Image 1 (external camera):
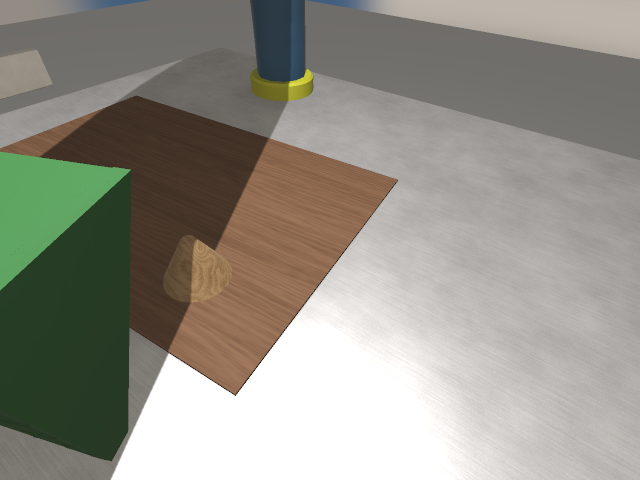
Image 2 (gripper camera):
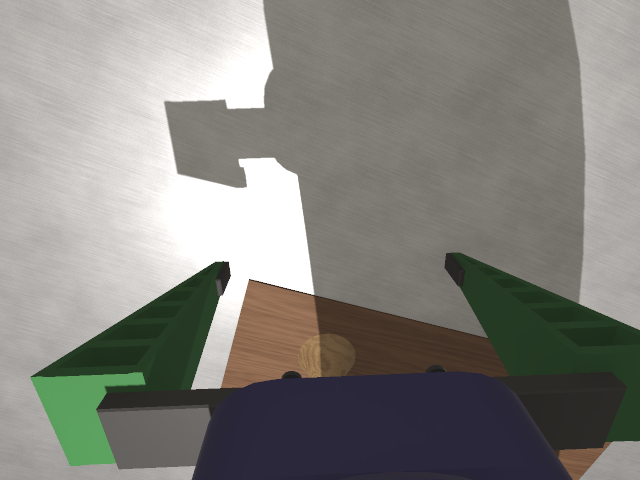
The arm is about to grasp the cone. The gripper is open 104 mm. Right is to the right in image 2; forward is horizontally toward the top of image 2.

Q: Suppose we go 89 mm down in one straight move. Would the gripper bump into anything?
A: Yes
